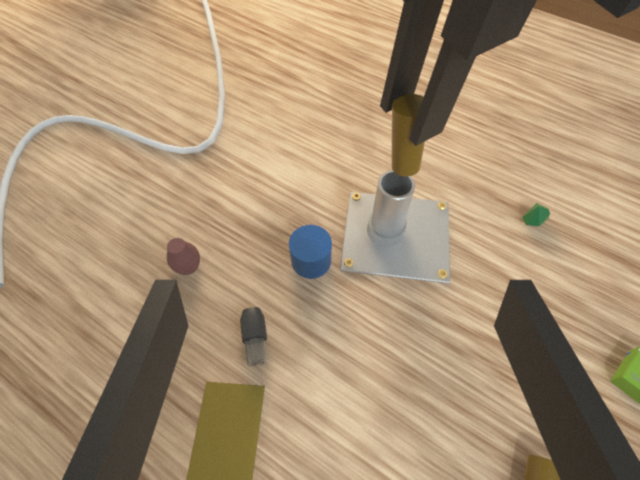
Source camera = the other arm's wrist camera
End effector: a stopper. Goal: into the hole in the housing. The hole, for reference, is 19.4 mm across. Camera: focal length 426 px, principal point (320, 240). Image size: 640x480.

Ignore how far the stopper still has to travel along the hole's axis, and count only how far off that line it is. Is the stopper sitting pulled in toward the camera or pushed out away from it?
Pushed out away from the camera, 2.9 mm.

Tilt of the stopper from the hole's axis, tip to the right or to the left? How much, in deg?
7 degrees right

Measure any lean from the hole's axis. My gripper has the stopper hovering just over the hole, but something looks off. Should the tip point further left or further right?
Further left.

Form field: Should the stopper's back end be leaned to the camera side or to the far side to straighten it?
The back end should be leaned 6° to the camera side.

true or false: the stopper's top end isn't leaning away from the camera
false

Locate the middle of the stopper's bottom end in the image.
(405, 166)

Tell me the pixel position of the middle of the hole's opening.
(396, 183)

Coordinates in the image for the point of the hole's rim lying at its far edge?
(399, 172)

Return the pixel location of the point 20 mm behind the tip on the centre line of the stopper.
(408, 139)

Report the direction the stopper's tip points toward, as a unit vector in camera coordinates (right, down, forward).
[0.09, 0.61, 0.79]

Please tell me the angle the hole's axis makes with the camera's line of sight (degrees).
39

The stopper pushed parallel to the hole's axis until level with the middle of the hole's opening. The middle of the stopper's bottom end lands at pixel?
(402, 181)

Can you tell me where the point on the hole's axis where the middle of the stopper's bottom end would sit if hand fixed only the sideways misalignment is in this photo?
(400, 169)
